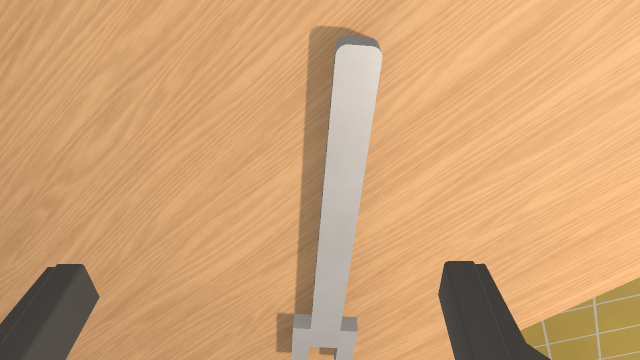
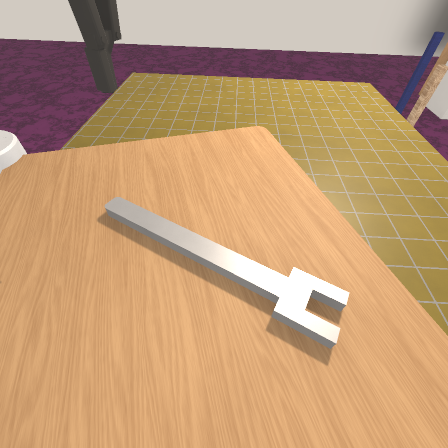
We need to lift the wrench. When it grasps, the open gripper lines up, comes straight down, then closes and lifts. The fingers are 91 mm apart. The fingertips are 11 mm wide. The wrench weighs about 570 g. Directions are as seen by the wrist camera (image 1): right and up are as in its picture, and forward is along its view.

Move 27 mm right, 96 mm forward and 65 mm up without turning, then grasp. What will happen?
It swings in the fingers, since they grip too far from its center of mass.
